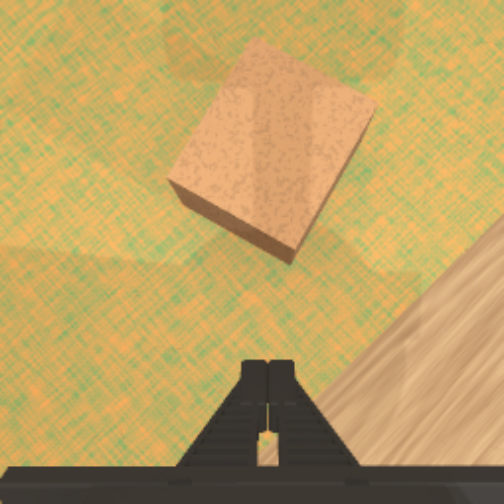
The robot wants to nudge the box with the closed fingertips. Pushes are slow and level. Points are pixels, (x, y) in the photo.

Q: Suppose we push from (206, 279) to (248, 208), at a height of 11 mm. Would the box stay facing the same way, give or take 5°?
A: Yes.
